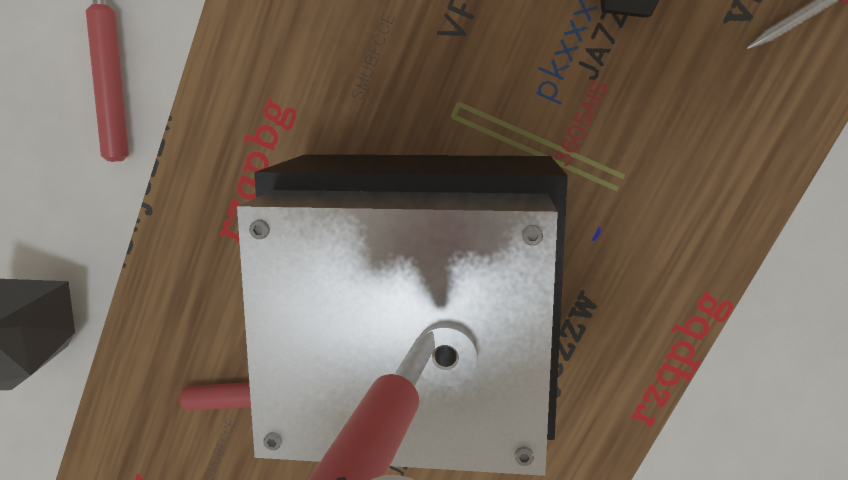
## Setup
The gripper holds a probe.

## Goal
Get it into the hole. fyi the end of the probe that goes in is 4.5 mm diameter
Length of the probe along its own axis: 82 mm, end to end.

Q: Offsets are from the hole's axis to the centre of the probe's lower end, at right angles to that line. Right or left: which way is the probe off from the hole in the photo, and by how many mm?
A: Left, 4.2 mm
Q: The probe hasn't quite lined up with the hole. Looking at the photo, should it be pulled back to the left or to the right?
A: It should be pulled back to the right.
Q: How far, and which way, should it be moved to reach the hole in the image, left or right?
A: 4.2 mm right
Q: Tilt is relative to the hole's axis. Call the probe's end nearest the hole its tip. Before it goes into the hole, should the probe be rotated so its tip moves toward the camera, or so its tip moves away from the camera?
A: It should be rotated so its tip moves away from the camera.
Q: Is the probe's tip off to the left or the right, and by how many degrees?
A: The right, 7°
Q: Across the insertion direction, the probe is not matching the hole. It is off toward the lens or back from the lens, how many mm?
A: Toward the lens, 8.5 mm.
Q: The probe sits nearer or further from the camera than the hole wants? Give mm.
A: Nearer, 8.5 mm.
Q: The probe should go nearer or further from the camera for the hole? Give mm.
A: Further, 8.5 mm.
